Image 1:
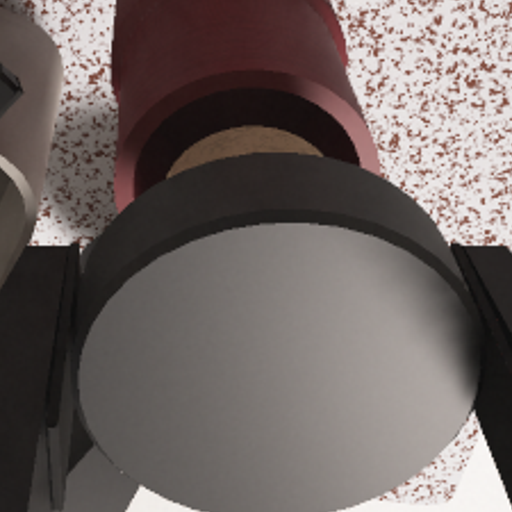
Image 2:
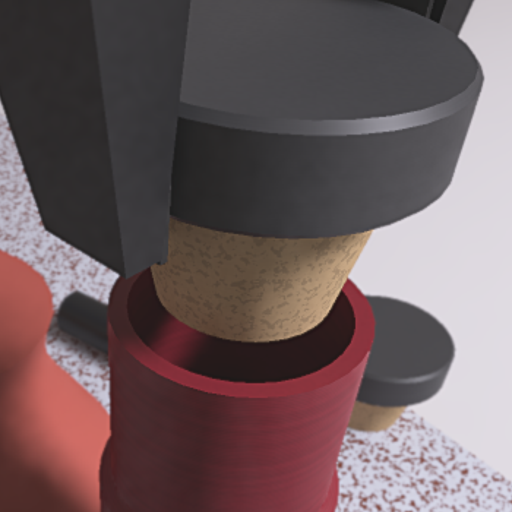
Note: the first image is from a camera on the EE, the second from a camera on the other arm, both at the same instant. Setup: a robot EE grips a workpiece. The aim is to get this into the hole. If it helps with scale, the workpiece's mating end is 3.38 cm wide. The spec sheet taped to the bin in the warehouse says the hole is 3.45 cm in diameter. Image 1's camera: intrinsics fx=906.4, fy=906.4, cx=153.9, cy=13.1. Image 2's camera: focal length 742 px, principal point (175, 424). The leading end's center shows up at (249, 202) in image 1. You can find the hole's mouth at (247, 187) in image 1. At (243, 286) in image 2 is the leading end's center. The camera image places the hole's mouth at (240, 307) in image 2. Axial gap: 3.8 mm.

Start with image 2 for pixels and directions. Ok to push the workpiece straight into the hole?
Yes. It's lined up and straight, so push it straight in.
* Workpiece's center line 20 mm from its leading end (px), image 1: (264, 297)
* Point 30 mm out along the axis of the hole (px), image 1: (270, 333)
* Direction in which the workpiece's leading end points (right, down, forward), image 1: [0.00, -0.42, 0.91]
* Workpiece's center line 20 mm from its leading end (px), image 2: (261, 155)
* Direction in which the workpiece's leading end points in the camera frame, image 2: [-0.05, 0.71, 0.71]
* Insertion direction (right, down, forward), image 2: [-0.05, 0.71, 0.71]
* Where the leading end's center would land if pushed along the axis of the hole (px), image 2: (240, 307)
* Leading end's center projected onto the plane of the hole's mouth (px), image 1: (247, 187)
